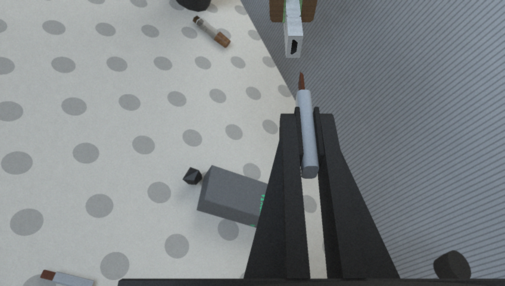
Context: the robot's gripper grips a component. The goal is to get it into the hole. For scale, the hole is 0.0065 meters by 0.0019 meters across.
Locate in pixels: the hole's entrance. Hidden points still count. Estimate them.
(294, 47)

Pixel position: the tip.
(300, 77)

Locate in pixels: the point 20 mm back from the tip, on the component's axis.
(305, 129)

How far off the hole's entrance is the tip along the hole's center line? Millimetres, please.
10.7 mm

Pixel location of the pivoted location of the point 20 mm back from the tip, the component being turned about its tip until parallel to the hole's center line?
(305, 129)

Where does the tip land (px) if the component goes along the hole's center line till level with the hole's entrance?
(298, 53)

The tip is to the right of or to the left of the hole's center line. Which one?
right

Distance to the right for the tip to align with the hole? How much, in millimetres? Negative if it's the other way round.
-1.2

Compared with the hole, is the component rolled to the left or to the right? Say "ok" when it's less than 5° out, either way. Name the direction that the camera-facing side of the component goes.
ok

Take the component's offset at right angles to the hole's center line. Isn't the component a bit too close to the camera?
No

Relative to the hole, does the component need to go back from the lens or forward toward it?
Forward toward the lens, 3.0 mm.
